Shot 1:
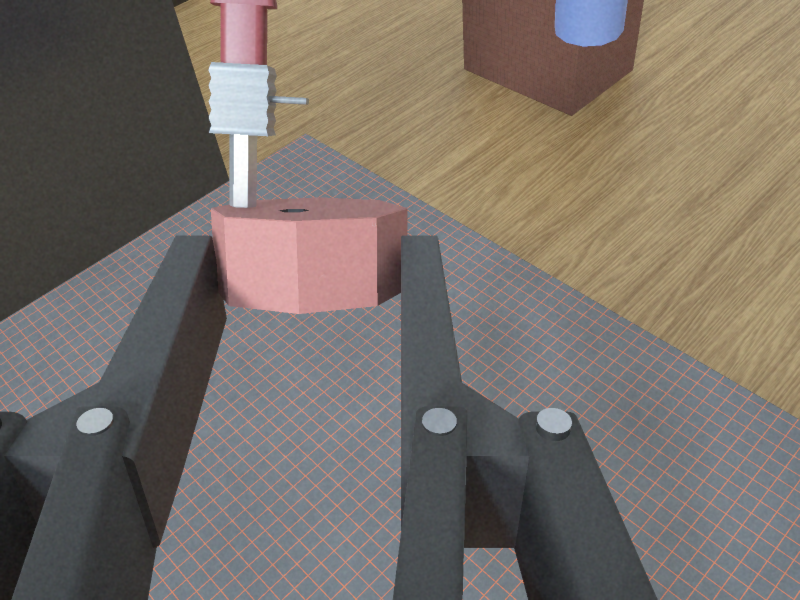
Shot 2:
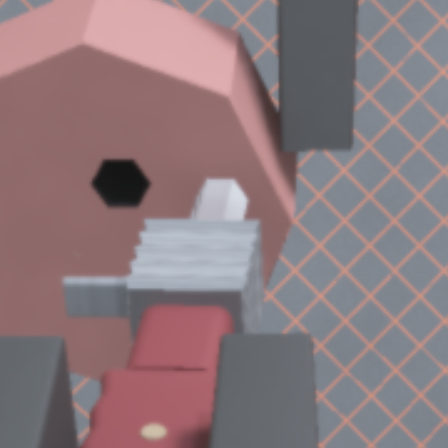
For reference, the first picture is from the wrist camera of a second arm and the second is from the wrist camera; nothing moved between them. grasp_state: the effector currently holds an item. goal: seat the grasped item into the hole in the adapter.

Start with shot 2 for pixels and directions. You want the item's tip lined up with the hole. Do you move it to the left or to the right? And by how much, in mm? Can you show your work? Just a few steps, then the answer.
Leading end at (221,198), hole at (120,183)
Gap along the axis ≈ 0.6 mm
Pushed straight in, it lands at (222,195)
Its miss has a component of 101.8 px to the right
Scale that way ≈ 10.46 px/mm
Offset = 101.8 / 10.46 = 9.7 mm
Answer: 9.7 mm left

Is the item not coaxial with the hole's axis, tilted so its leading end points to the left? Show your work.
Leading end at (221,198)
30 mm back along its center line: (180,360)
If it were straight, that would be at (199,359)
The difference has a component of 18.8 px to the left
At about 12.06 px/mm, that's 18.8 / 12.06 = 1.6 mm
Its back end leans asin(1.6 / 30) = 3° that way, so its leading end points to the right
Answer: no

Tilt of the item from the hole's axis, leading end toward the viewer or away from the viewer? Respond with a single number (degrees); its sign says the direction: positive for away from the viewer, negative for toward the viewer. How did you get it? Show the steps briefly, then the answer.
Leading end at (221,198)
30 mm back along its center line: (180,360)
If it were straight, that would be at (199,359)
The difference has a component of 5.8 px away from the viewer
At about 10.25 px/mm, that's 5.8 / 10.25 = 0.6 mm
Its back end leans asin(0.6 / 30) = 1° that way, so its leading end points toward the viewer
Answer: -1
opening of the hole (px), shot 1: (293,210)
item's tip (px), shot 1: (242,206)
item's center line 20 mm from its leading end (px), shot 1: (243,95)
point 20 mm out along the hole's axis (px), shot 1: (290,98)
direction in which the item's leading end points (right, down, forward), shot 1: [-0.05, 0.97, 0.23]
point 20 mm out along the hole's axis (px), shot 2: (96,284)
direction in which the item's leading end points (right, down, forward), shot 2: [0.05, -0.57, 0.82]
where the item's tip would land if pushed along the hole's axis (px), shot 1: (243,209)

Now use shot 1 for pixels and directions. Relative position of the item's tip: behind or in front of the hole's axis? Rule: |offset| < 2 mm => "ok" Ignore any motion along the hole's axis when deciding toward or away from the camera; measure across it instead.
behind
